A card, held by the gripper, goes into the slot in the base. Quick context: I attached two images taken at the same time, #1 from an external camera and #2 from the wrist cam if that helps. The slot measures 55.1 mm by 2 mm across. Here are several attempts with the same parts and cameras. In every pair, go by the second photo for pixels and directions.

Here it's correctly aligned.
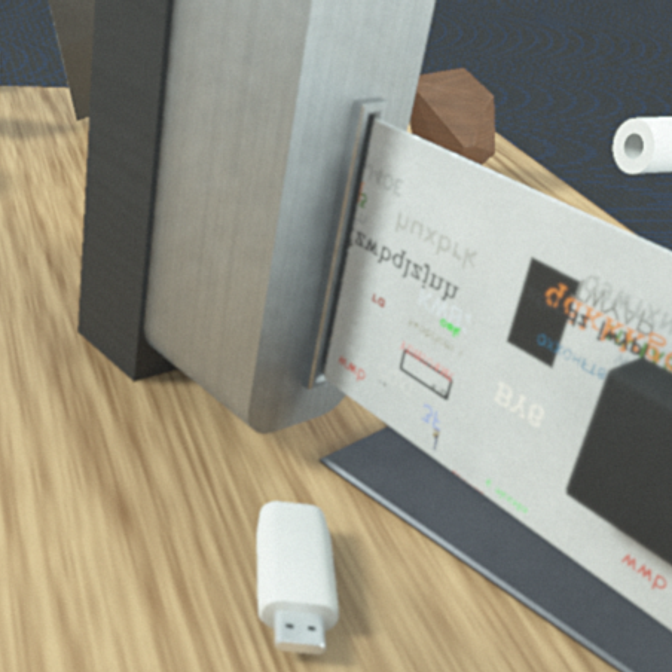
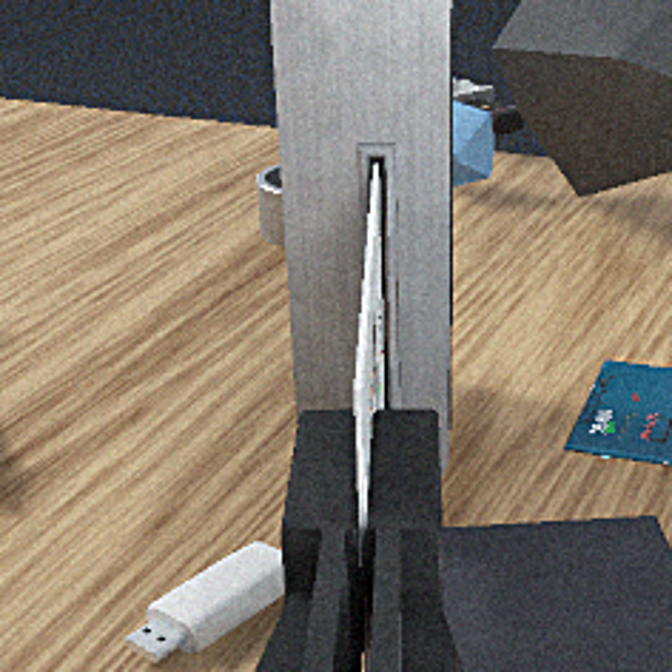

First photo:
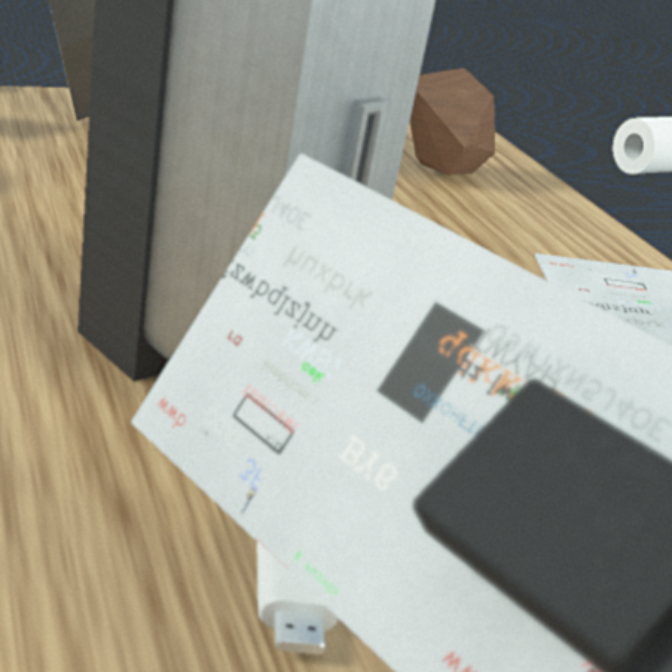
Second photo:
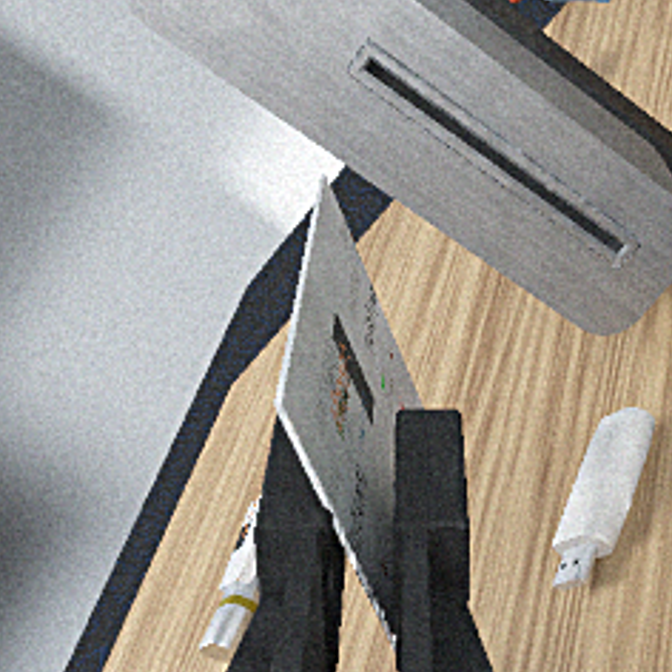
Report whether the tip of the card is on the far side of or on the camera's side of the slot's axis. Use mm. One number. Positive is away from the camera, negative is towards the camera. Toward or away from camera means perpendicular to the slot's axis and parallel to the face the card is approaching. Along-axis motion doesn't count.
25.3
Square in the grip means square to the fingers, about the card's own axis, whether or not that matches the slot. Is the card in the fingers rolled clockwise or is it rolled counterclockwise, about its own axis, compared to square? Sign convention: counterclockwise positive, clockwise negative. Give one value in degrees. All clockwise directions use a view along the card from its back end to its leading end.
20
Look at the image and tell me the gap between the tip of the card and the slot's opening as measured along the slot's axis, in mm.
2.7 mm

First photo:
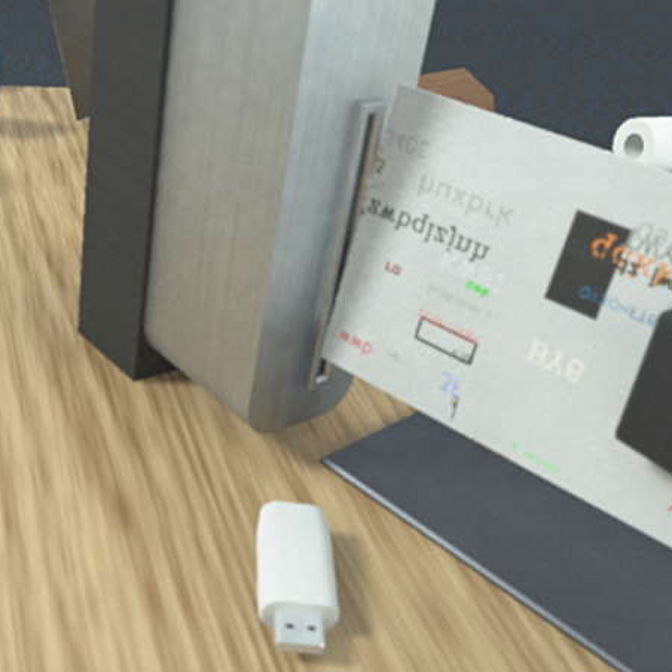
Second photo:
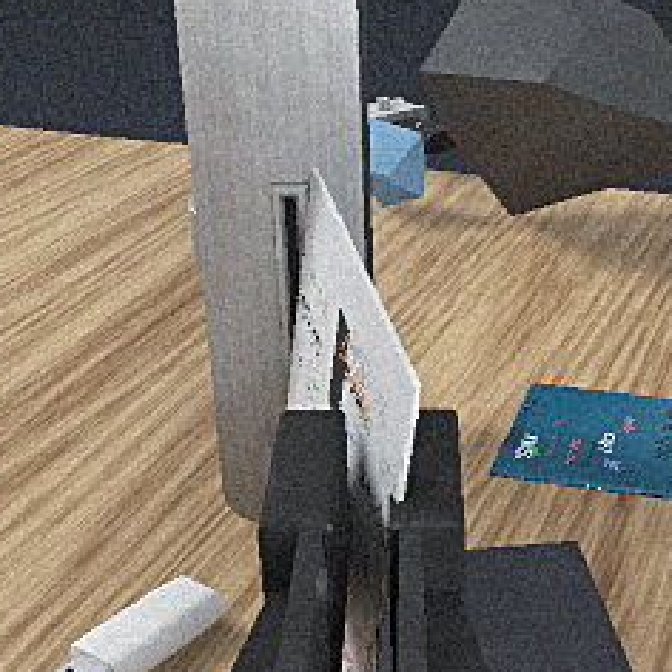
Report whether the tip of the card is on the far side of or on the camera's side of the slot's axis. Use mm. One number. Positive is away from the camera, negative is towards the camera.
-6.4
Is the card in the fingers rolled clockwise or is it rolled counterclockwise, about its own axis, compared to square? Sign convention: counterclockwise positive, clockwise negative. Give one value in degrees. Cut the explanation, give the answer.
-9
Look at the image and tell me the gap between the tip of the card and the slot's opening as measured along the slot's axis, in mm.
0.9 mm

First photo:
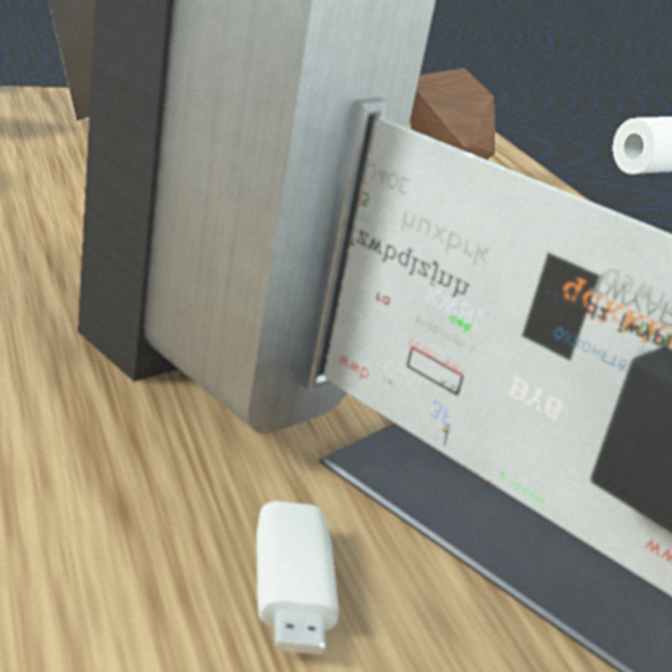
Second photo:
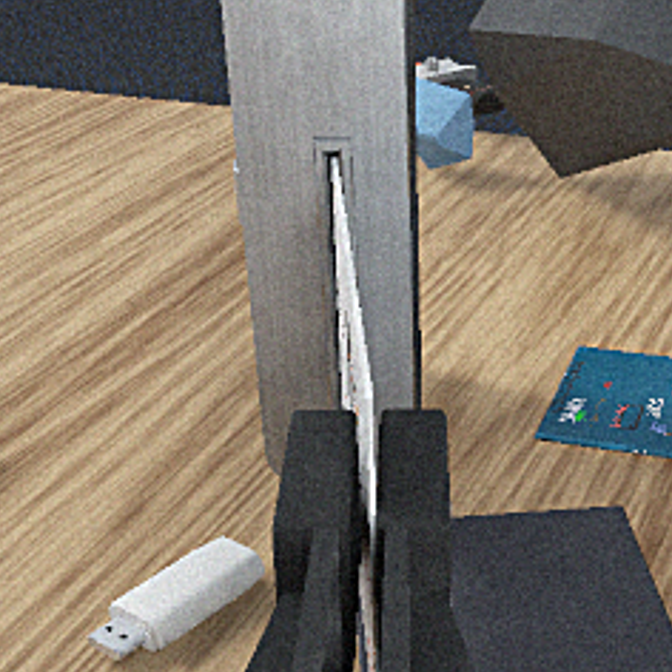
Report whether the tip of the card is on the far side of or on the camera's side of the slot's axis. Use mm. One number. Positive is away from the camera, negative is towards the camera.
-0.3
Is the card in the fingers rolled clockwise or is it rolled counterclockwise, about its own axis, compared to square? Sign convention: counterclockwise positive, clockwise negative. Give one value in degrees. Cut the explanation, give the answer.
0
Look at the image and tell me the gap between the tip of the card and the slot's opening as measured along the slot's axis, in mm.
0.7 mm

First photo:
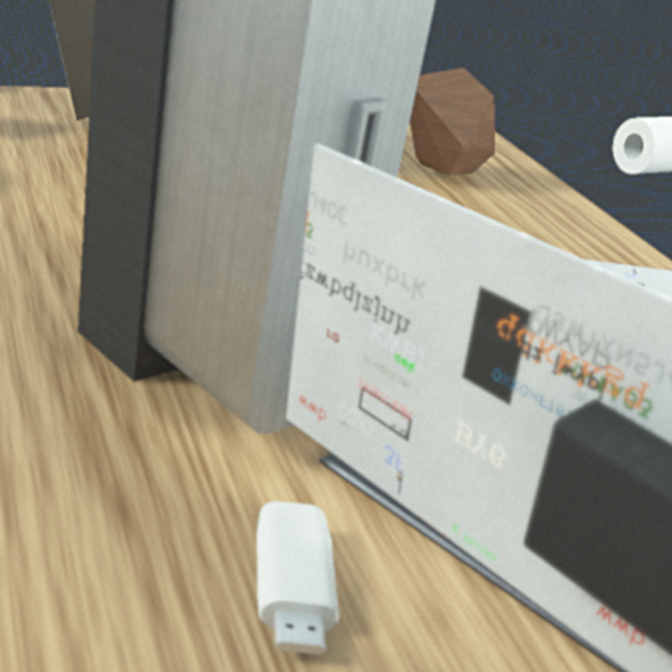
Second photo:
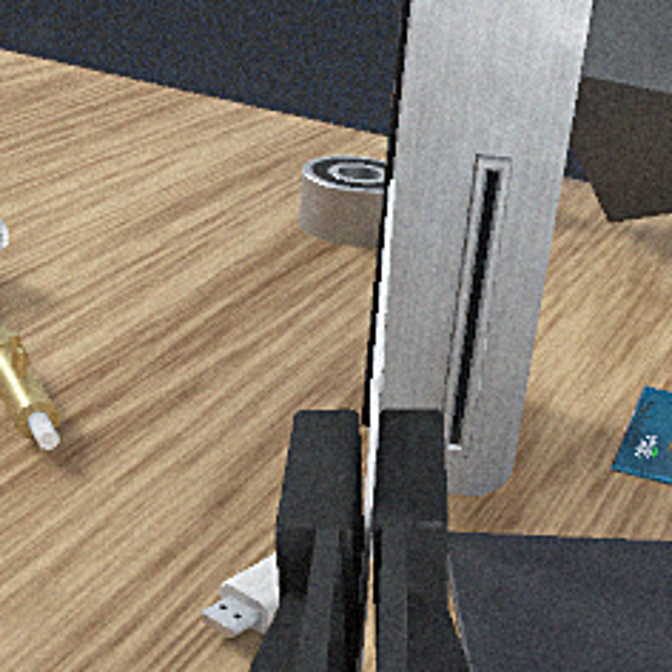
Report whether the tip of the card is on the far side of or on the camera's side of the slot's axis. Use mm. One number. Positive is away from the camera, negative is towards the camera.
-1.2
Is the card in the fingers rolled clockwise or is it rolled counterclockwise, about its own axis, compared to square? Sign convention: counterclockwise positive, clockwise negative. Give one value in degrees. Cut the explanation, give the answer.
-5
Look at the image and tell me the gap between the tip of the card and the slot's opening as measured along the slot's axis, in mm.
5.7 mm

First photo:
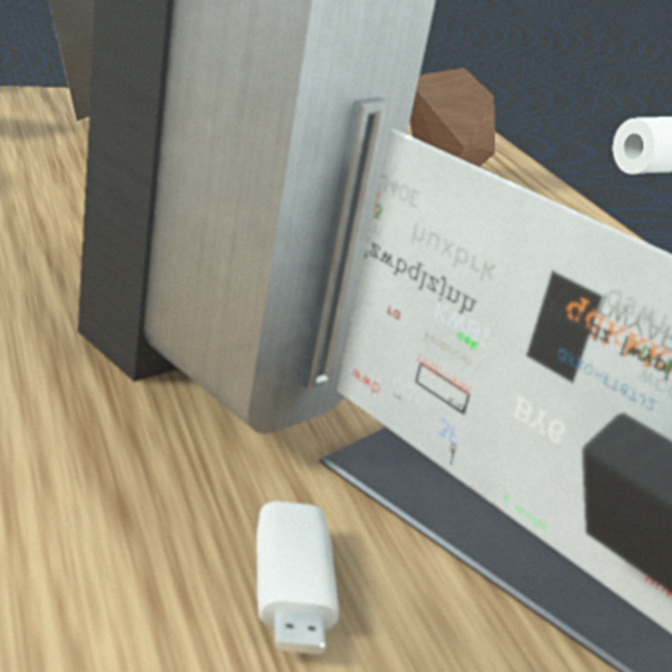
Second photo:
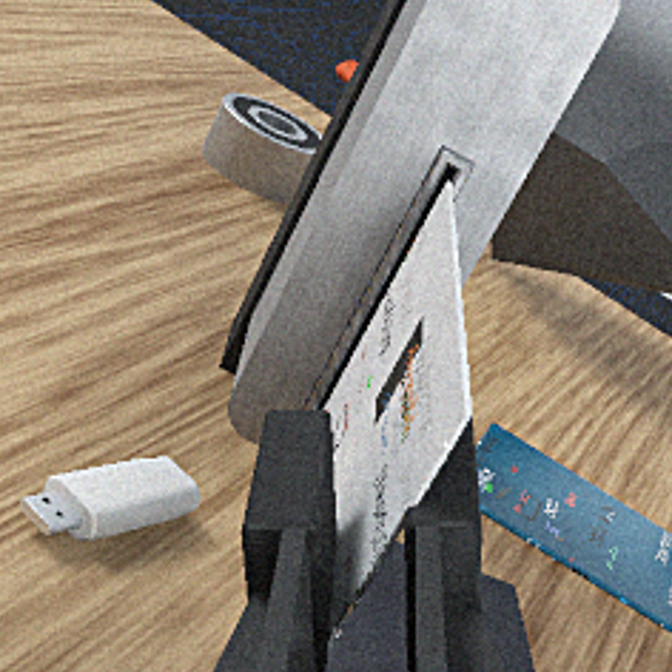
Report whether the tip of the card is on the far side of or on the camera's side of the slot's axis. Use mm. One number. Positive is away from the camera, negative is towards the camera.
0.3
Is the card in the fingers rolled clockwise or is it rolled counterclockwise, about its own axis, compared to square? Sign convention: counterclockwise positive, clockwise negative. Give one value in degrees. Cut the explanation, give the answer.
-28
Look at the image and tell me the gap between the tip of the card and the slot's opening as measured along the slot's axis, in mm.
4.8 mm
